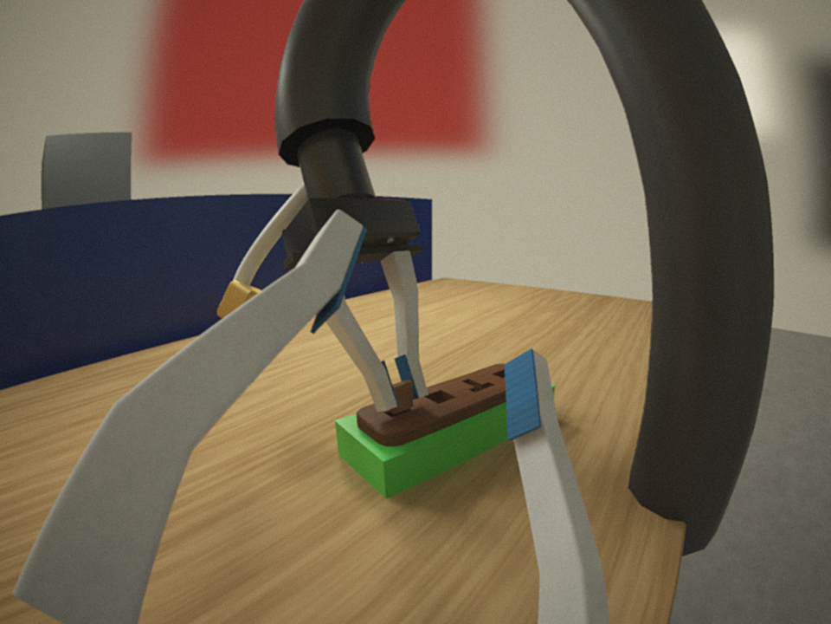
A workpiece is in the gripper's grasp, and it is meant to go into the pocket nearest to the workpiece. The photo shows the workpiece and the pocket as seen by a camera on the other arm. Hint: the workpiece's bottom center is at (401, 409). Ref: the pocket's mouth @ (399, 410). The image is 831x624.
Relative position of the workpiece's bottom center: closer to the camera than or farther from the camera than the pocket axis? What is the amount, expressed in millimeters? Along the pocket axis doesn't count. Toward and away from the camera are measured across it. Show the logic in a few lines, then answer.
Bottom at (401, 409), pocket at (399, 410)
Gap along the axis ≈ 1.8 mm
Pushed straight in, it lands at (401, 412)
Its miss has a component of 1.5 px closer to the camera
Scale that way ≈ 0.65 px/mm
Offset = 1.5 / 0.65 = 2.3 mm
Answer: Closer, 2.3 mm
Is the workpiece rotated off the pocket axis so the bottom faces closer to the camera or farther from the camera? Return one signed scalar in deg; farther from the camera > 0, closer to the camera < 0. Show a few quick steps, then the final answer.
If it were straight, the workpiece would be seen about 63° from end-on
It's seen about 63° from end-on
Its tail end leans 63 - 63 = 0°
Answer: 0
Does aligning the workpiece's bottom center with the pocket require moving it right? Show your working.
Bottom at (401, 409), pocket at (399, 410)
Gap along the axis ≈ 1.8 mm
Pushed straight in, it lands at (401, 412)
Its miss has a component of 2.3 px right
Scale that way ≈ 1.44 px/mm
Offset = 2.3 / 1.44 = 1.6 mm
Answer: No
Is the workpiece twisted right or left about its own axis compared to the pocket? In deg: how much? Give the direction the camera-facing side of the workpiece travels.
Right, 5 degrees
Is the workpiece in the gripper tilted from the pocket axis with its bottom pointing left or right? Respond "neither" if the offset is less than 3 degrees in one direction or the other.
neither
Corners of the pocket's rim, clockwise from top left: (385, 412), (406, 405), (412, 408), (391, 416)
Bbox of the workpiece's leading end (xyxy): [390, 405, 412, 414]
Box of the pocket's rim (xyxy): [385, 405, 412, 416]
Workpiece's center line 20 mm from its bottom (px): (400, 383)
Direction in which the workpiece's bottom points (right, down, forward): [0.01, 0.97, 0.24]
